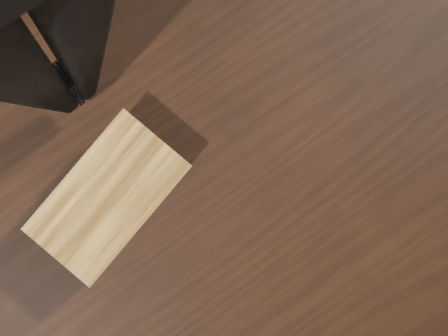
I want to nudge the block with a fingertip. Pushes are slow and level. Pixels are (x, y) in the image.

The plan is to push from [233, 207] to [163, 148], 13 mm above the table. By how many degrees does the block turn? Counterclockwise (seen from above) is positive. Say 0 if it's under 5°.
26
